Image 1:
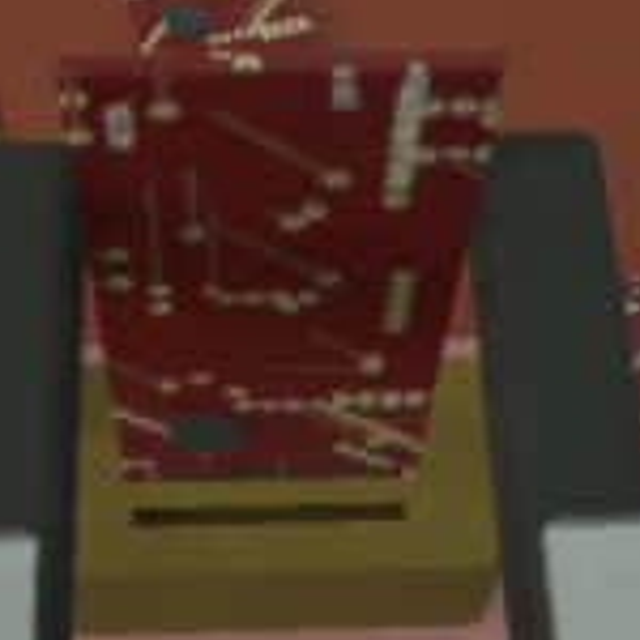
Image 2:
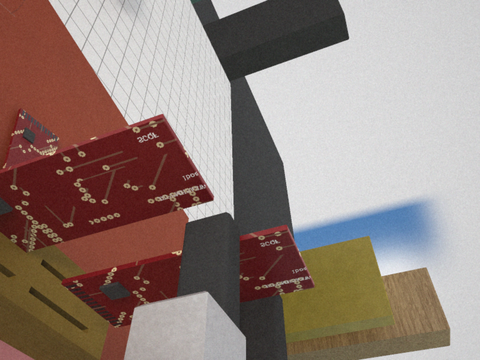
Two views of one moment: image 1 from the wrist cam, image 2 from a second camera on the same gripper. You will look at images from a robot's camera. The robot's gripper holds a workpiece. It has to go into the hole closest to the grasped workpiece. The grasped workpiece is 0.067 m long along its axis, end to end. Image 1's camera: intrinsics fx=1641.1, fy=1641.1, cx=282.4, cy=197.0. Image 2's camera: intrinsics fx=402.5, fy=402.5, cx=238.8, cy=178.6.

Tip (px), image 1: (270, 473)
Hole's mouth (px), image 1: (269, 514)
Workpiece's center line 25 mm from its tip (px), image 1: (273, 360)
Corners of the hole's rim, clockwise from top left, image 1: (131, 508), (406, 501), (407, 520), (131, 526)
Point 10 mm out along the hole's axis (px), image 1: (270, 477)
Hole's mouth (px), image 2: (61, 311)
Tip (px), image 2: (90, 305)
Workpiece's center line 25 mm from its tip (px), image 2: (162, 289)
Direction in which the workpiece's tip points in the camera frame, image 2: [-0.93, 0.26, 0.25]
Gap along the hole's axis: 11.1 mm
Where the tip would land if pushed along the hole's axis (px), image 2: (61, 311)
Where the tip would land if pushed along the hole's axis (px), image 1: (269, 514)
